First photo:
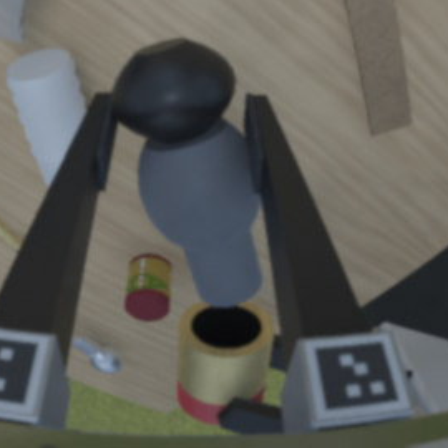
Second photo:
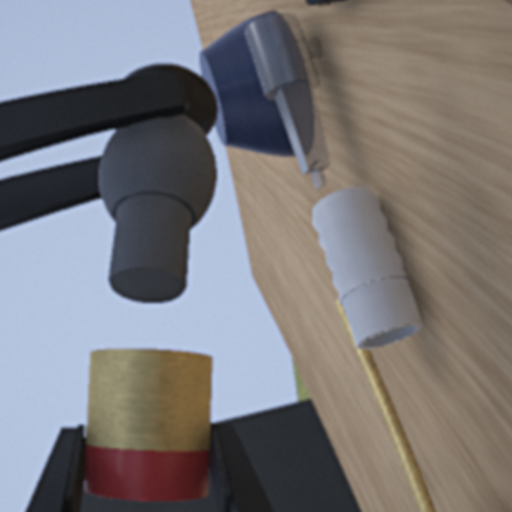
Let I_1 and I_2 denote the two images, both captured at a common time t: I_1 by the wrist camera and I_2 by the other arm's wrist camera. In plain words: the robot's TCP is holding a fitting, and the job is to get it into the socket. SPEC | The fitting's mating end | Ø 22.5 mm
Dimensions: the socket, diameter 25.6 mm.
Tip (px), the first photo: [230, 286]
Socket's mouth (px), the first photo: [226, 325]
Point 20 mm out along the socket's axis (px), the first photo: [230, 282]
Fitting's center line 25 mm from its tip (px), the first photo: [212, 226]
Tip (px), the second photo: [147, 286]
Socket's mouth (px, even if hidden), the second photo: [151, 355]
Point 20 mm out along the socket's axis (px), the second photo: [154, 284]
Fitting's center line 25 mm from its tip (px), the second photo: [154, 214]
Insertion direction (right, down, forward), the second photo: [-0.04, 1.00, -0.08]
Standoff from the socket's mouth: 19.5 mm
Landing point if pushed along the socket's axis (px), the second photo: [144, 355]
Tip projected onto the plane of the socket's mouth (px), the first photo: [227, 329]
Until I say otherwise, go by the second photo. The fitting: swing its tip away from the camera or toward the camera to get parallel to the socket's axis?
Away
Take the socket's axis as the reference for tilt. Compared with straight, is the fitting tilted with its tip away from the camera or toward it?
It's tilted with its tip toward the camera.
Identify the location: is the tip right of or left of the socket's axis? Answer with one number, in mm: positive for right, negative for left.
-2.0
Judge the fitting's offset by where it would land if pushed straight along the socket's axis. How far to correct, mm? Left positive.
-2.0 mm
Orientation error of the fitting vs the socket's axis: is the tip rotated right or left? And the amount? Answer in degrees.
3° left
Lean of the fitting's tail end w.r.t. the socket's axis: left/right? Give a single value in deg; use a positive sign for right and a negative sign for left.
3
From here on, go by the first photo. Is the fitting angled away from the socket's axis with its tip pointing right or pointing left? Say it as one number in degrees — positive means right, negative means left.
16
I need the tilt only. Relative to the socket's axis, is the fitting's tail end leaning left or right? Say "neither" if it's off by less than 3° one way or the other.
Left
